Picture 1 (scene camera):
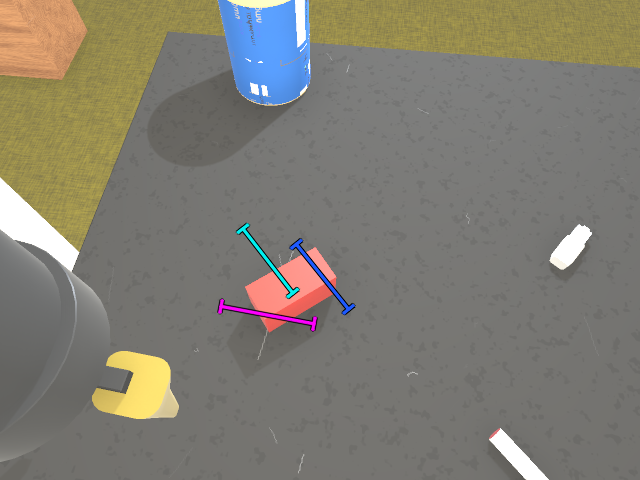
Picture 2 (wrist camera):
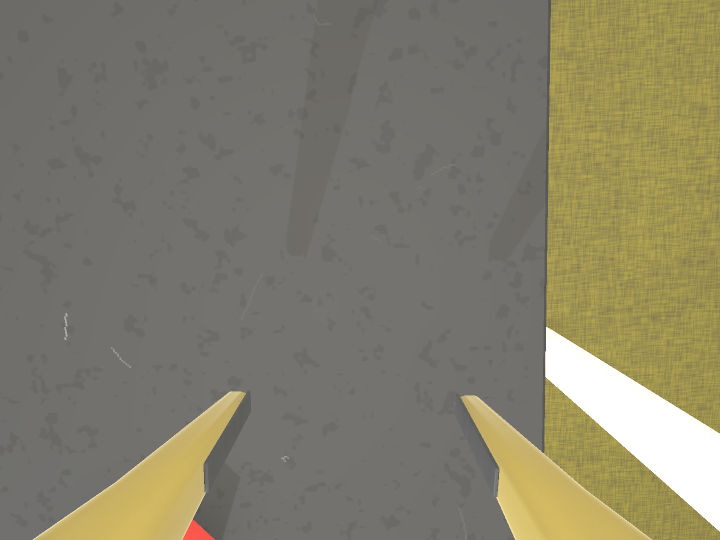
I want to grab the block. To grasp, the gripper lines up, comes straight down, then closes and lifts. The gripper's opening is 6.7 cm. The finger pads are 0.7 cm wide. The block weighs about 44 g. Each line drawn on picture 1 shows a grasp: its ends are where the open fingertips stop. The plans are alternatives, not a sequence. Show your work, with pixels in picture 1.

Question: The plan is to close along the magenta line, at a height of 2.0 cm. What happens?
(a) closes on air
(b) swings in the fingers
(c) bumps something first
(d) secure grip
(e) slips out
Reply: Open fingertips: (221, 306) and (313, 323)
Way in: clear.
The fingers overlap it by 1.1 cm from their tips.
They meet a corner or a slope.
That's too steep for friction to hold.
Answer: e

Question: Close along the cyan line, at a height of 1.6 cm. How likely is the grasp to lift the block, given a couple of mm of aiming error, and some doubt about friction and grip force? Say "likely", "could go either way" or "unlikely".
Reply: Open fingertips: (242, 228) and (292, 292)
Way in: a finger hits the block at (296, 283).
Answer: unlikely
